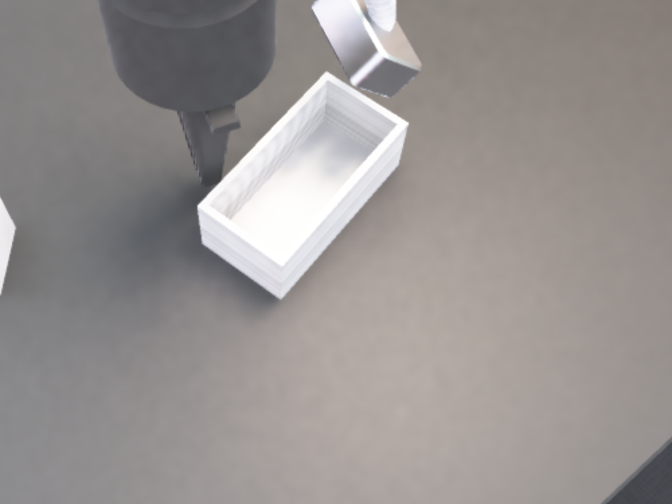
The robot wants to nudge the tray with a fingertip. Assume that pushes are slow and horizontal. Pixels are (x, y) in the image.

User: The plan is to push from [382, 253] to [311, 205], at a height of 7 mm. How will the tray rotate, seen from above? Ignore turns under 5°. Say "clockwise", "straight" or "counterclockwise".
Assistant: straight

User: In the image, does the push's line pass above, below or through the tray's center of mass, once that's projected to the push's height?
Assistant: Through it

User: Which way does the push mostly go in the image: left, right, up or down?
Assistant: left
